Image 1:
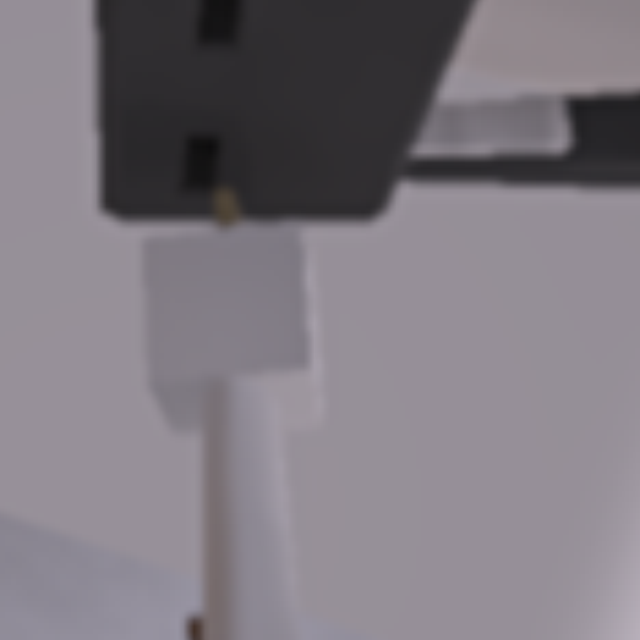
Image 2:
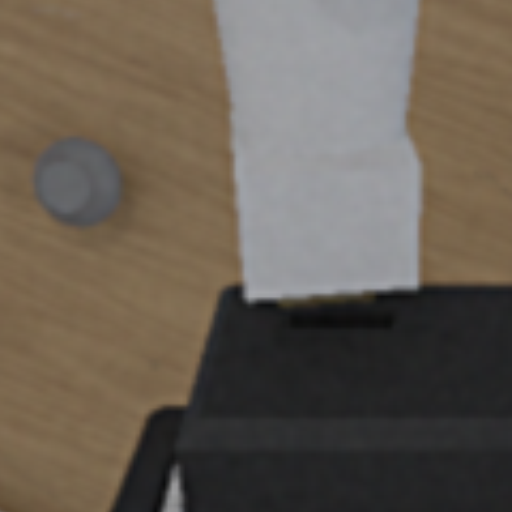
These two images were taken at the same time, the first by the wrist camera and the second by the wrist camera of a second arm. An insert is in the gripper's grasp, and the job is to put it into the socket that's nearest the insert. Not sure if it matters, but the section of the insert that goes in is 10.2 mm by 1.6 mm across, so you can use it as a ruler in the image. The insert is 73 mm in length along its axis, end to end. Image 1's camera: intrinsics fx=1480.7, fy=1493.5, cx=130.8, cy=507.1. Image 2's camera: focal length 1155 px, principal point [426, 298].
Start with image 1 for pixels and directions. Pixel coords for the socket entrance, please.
[200, 166]

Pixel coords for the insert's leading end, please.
[229, 213]

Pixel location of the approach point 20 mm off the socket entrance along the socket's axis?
[202, 375]

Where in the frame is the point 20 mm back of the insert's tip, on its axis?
[240, 421]

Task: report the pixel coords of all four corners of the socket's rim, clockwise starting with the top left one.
[186, 137], [220, 137], [212, 193], [181, 193]

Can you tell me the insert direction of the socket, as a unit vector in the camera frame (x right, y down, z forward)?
[0.00, -0.98, 0.22]

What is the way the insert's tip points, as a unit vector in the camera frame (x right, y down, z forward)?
[-0.03, -0.97, 0.25]

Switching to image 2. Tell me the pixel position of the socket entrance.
[340, 317]

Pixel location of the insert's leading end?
[325, 299]

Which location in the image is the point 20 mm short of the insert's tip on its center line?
[321, 126]

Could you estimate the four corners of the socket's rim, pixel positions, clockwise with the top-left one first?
[288, 310], [393, 310], [393, 325], [286, 325]

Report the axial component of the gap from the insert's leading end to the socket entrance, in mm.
4.0

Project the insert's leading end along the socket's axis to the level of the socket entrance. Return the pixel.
[327, 331]

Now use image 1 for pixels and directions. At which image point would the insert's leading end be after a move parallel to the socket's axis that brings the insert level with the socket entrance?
[228, 172]

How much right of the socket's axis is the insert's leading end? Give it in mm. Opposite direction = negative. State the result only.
2.7

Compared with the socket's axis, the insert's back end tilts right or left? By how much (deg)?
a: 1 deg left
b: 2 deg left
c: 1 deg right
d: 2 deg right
d

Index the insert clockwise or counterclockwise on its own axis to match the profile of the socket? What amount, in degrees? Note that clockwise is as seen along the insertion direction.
11 deg clockwise

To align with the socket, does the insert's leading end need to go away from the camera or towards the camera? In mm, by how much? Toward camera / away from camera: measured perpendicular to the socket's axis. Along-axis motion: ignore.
1.4 mm towards

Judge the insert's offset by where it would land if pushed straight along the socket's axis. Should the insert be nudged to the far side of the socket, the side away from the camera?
No

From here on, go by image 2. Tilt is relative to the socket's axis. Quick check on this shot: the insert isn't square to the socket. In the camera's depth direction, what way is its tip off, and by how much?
Away from the camera, 2°
